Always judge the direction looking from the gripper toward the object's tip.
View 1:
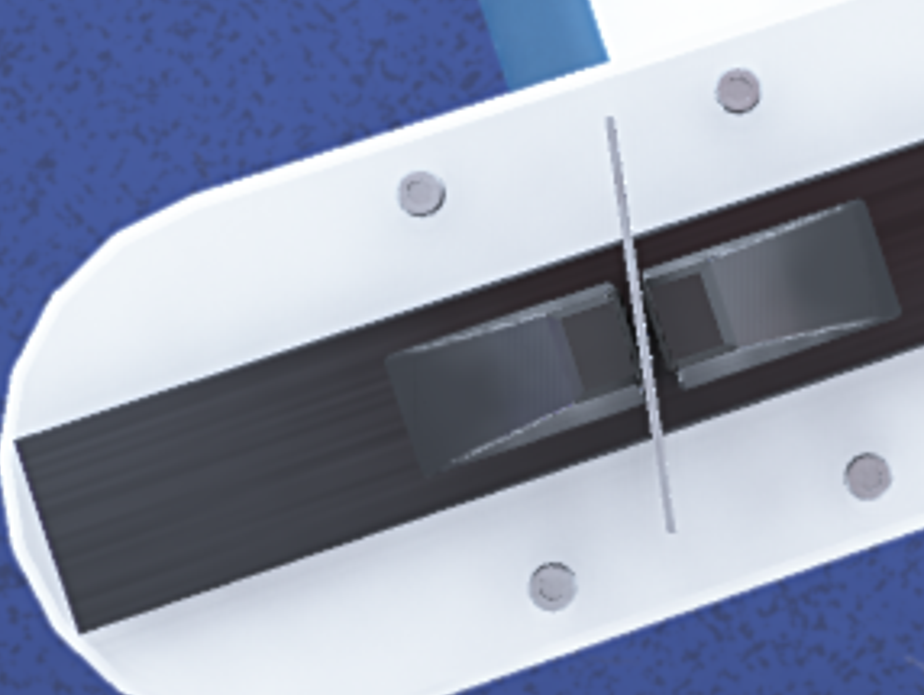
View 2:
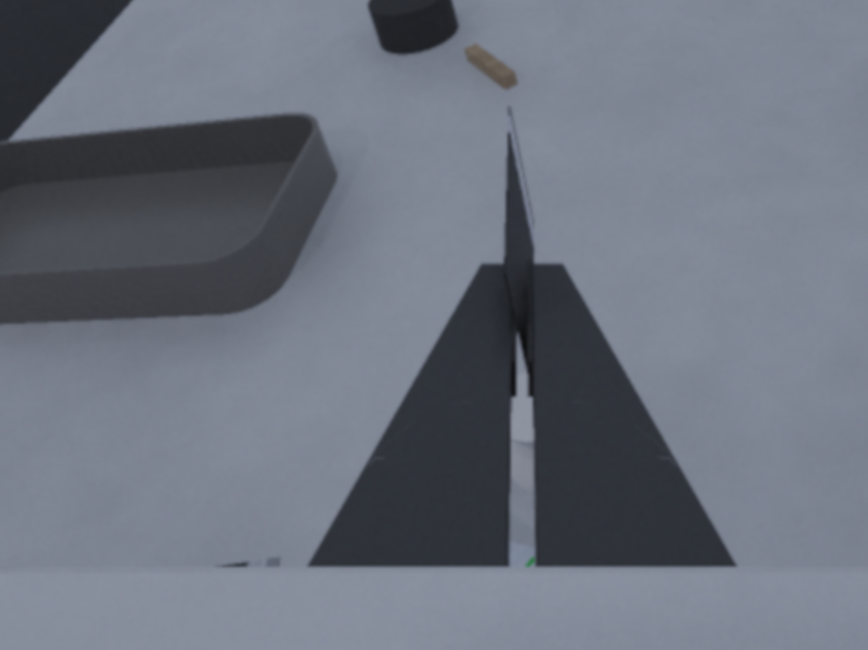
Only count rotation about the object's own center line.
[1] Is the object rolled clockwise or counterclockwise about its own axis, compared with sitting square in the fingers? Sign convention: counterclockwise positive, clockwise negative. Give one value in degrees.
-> 10
